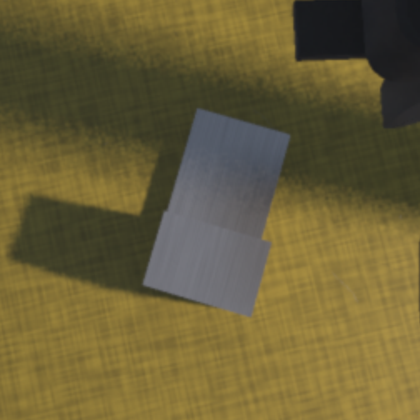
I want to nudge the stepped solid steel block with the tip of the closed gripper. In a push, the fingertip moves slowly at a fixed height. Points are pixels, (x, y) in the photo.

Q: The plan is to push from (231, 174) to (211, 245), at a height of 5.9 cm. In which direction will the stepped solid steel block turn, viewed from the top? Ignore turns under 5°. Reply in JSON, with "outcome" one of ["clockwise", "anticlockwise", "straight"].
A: {"outcome": "straight"}
